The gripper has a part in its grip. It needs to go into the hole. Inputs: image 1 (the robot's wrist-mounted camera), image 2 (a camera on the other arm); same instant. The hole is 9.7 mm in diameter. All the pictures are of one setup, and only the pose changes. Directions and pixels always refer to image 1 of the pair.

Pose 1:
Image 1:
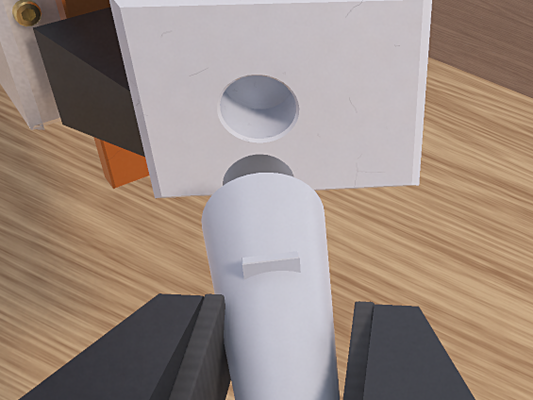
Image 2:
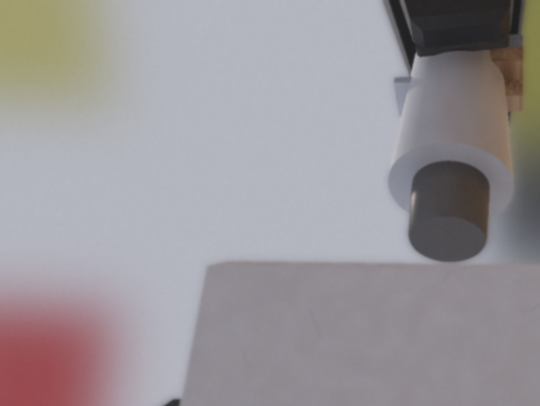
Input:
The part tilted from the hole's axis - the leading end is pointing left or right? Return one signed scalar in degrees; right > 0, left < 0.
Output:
-5

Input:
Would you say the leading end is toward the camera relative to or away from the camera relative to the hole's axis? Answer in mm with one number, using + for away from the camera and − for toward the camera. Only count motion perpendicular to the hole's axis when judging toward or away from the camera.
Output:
3.0

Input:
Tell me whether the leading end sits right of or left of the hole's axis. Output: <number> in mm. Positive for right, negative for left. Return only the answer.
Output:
0.1
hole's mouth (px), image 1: (258, 109)
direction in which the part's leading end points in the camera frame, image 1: [-0.20, -0.69, 0.69]

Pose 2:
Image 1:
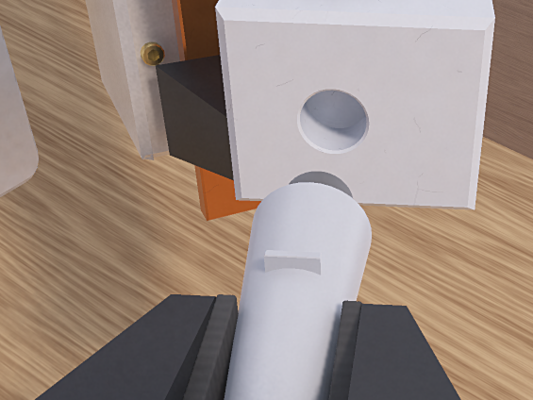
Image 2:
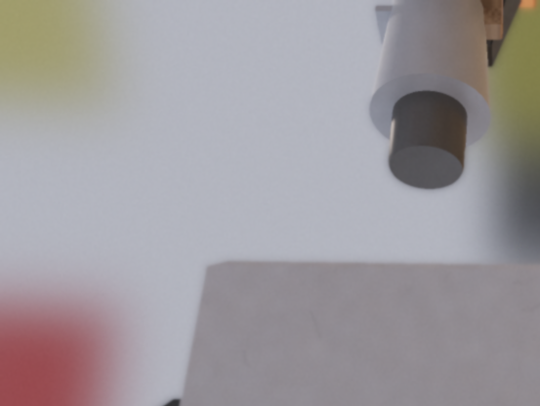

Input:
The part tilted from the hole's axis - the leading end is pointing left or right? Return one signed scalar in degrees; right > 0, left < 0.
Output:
0

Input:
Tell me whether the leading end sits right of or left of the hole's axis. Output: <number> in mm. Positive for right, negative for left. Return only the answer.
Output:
0.1
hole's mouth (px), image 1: (333, 122)
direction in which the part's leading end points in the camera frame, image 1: [0.04, -0.61, 0.79]

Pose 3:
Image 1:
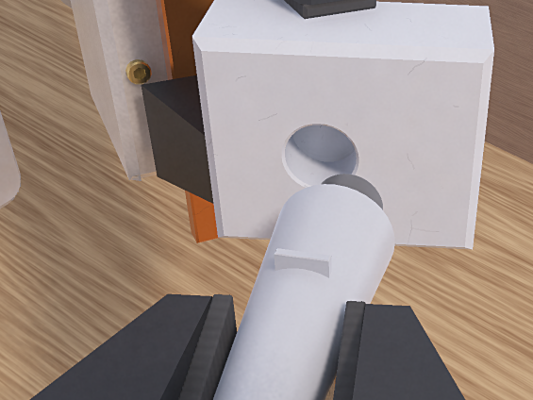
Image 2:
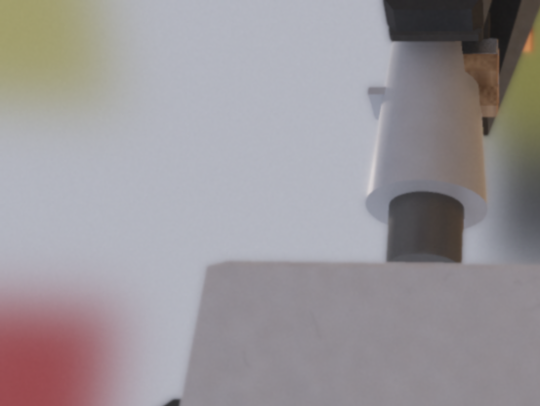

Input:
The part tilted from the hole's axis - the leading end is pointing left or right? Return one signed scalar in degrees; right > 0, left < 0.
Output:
8

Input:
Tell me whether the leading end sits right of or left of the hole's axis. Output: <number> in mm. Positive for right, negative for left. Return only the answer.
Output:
4.8
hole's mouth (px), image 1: (320, 158)
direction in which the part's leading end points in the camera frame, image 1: [0.18, -0.59, 0.79]

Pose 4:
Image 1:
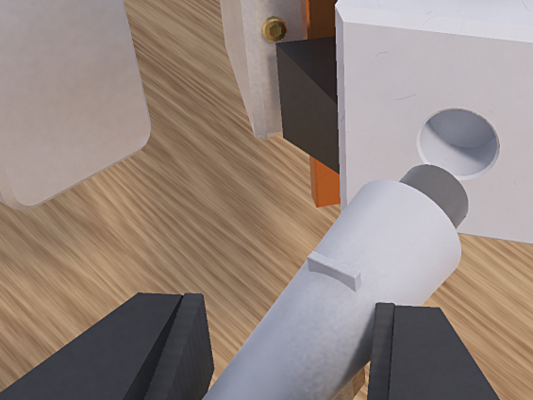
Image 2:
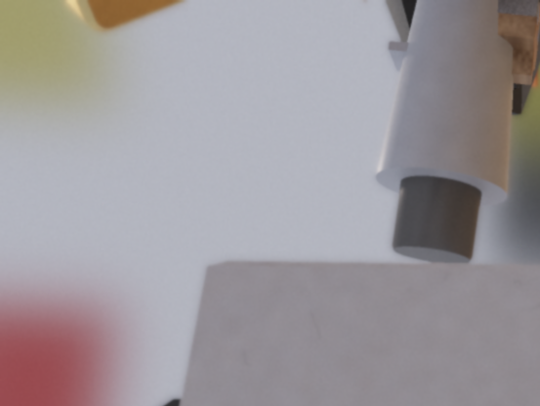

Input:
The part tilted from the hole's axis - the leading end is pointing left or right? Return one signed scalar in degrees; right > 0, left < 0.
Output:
18

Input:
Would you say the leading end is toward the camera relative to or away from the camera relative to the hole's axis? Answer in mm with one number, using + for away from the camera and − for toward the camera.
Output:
1.6

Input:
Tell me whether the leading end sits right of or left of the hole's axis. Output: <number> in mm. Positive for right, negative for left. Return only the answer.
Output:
-0.7
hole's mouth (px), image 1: (457, 145)
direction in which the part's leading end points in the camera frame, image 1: [0.52, -0.63, 0.57]
